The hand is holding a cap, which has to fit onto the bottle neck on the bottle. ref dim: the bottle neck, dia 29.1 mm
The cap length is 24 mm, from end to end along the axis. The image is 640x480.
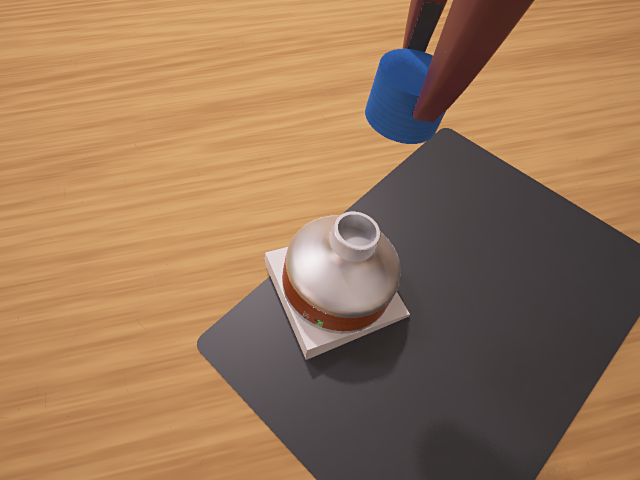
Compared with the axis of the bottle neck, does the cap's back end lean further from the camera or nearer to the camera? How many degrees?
0°
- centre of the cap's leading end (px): [400, 118]
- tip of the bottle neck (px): [357, 229]
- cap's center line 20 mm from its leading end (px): [415, 81]
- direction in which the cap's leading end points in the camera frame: [-0.17, 0.59, 0.79]
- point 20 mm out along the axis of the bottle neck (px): [365, 208]
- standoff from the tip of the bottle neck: 8.3 cm
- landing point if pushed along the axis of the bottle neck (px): [357, 229]
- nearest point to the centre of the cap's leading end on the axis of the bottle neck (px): [400, 118]
